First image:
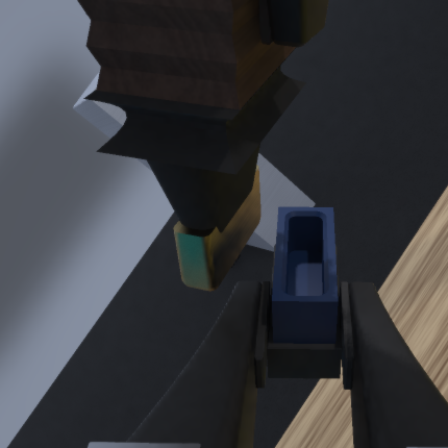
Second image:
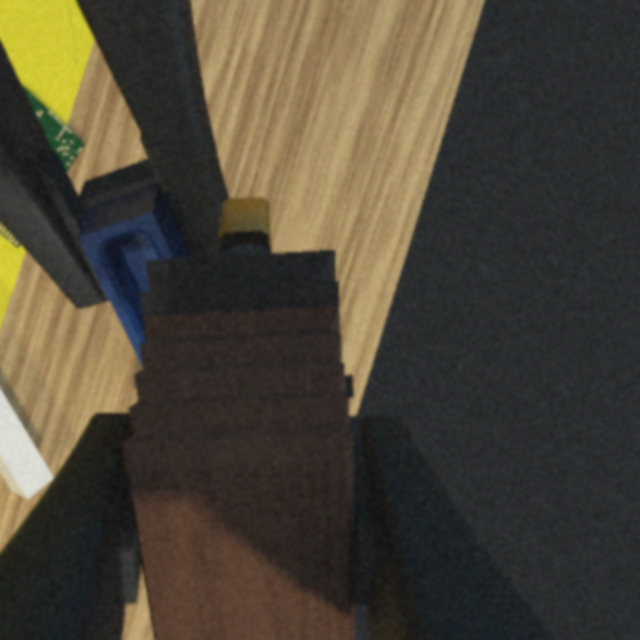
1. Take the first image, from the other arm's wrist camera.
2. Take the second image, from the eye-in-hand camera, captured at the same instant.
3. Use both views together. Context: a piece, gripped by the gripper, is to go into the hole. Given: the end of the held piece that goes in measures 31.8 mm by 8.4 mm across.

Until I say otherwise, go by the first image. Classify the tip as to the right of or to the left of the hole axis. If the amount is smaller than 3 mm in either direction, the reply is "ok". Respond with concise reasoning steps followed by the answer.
Tip at (224, 250), hole at (305, 249)
Gap along the axis ≈ 0.8 mm
Pushed straight in, it lands at (224, 252)
Its miss has a component of 80.7 px to the left
Scale that way ≈ 4.14 px/mm
Offset = 80.7 / 4.14 = 19.5 mm
Final answer: Left
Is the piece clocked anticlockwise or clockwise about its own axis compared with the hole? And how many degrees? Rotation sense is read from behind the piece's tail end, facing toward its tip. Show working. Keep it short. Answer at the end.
Across its tip, its midline runs from (209, 247) to (240, 253)
Matched to the hole, that would run from (207, 250) to (241, 250)
So it's rolled about 17° clockwise
Final answer: Clockwise, 17 deg
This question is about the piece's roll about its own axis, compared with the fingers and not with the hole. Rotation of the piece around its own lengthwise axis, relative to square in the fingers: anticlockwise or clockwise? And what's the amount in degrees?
Anticlockwise, 4 deg
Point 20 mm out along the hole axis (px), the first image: (306, 176)
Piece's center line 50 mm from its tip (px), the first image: (203, 32)
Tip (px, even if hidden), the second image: (250, 275)
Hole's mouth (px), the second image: (156, 312)
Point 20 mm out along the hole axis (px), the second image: (147, 369)
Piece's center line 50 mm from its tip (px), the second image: (248, 435)
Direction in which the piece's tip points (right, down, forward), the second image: [0.01, -0.59, 0.81]
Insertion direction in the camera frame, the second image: [0.01, -0.59, 0.81]
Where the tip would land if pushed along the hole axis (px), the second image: (250, 274)
